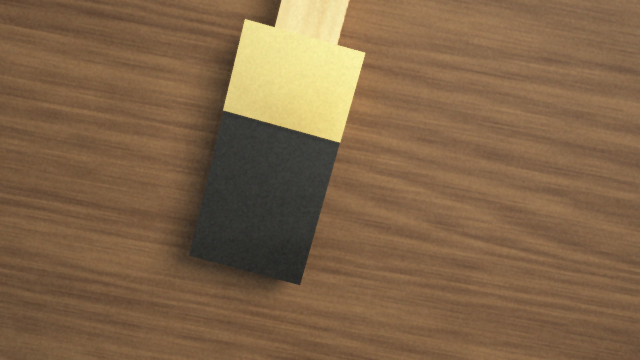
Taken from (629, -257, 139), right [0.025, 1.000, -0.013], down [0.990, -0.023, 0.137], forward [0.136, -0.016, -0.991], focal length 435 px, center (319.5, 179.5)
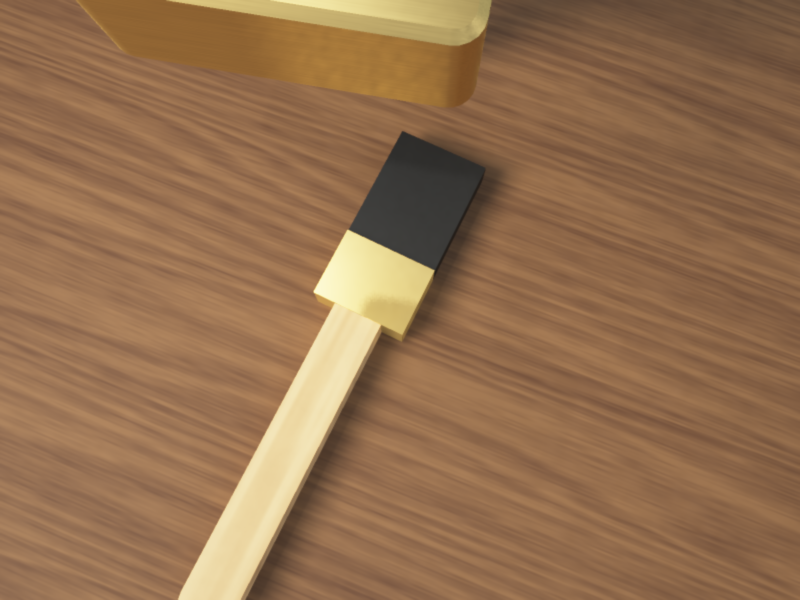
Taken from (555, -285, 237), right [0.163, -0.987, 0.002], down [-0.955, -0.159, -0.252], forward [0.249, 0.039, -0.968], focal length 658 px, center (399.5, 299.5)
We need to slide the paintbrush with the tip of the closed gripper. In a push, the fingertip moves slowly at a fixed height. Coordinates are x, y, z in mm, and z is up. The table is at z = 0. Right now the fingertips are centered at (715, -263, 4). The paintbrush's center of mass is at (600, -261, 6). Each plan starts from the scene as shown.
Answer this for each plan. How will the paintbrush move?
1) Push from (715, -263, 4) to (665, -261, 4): It slides along with almost no turn.
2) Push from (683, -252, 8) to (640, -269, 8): It slides, and turns clockwise by about 10° (seen from above).
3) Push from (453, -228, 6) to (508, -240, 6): It slides along with almost no turn.
